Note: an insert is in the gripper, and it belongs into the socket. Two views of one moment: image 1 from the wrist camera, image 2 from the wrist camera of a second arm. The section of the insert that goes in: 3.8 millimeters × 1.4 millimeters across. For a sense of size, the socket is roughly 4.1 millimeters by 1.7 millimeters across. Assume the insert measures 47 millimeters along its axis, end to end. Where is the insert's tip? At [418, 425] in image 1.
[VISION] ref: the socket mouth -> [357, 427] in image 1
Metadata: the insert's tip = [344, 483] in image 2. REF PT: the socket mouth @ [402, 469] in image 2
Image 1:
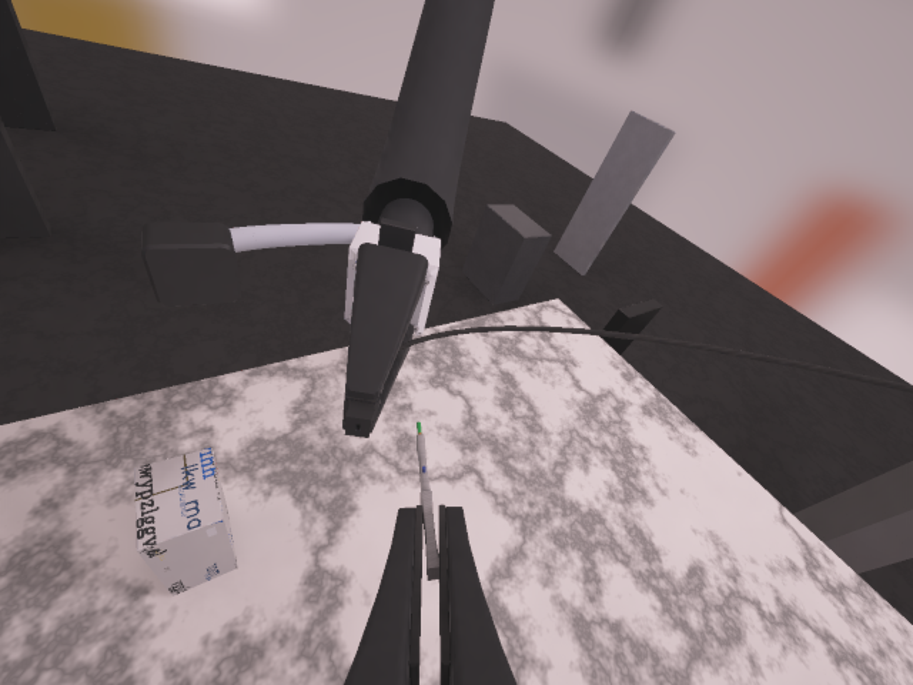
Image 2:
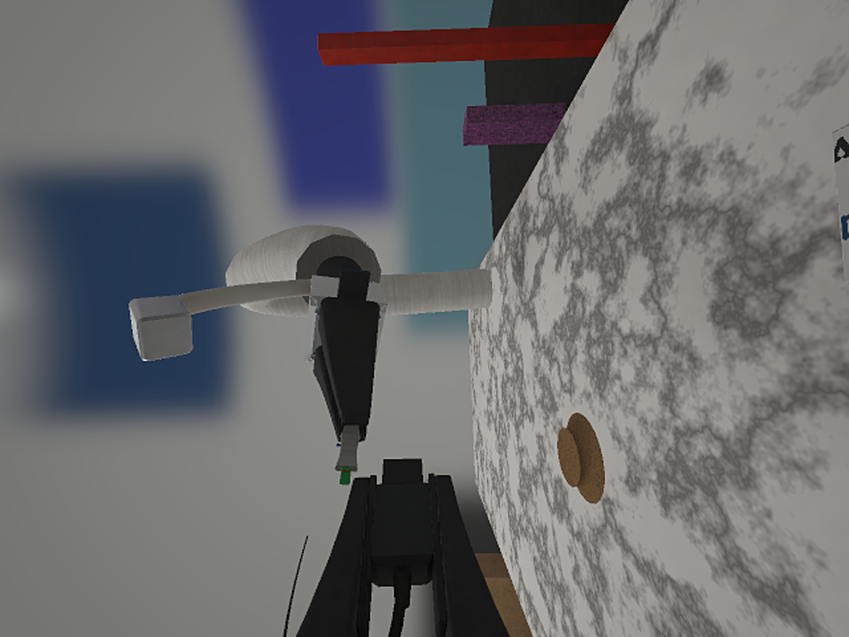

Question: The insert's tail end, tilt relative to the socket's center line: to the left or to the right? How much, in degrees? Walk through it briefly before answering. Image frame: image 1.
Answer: Tip at [418, 425]
30 mm back along its center line: [427, 509]
If it were straight, that would be at [410, 511]
The difference has a component of 15.7 px to the right
At about 3.52 px/mm, that's 15.7 / 3.52 = 4.5 mm
Its tail end leans asin(4.5 / 30) = 9° that way, so its tip points to the left
Final answer: Right, 9 degrees
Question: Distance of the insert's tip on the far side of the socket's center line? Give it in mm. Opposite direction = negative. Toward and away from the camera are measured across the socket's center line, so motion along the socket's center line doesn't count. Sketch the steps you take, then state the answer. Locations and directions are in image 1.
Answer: Image 1: tip at [418, 425], socket at [357, 427]
Image 2: tip at [344, 483], socket at [402, 469]
Let g be the gap along the axis, d the offset away from image 1's camera, and s the offset to the right in image 1
s ≈ 21.6 mm
In image 1 it looks -4.6 mm out along the axis: 0.81 g + 0.58 d - 0.05 s = -4.6
In image 2 it looks -21.6 mm across the axis (right is positive): 1.0 d - 0.01 s = -21.6
Solving: g = 11.0 mm, d = -21.4 mm
Final answer: -21.4
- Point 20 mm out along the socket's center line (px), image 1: [346, 474]
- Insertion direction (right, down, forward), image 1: [0.00, -0.65, 0.76]
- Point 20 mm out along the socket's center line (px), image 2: [402, 422]
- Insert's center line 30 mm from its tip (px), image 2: [351, 430]
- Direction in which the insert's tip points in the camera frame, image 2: [0.12, 0.35, -0.93]
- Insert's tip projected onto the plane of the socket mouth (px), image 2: [339, 511]
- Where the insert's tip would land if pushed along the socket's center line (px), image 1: [421, 401]
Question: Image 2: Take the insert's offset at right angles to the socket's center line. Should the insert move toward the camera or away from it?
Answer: toward
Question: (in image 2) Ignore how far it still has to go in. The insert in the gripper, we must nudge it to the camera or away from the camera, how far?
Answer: To the camera, 23.4 mm.
